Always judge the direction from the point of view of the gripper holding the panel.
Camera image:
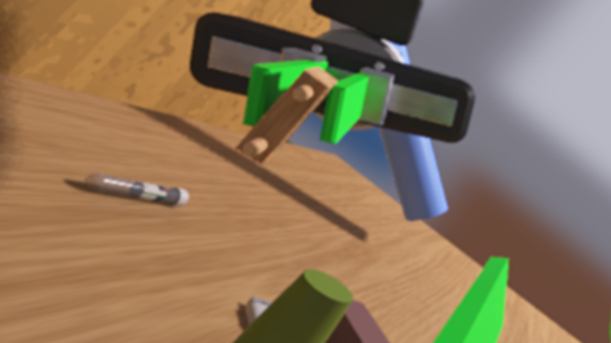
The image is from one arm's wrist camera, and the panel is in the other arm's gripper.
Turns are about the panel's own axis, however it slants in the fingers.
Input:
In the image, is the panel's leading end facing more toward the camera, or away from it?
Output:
Toward
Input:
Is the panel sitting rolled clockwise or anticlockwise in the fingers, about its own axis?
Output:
Anticlockwise
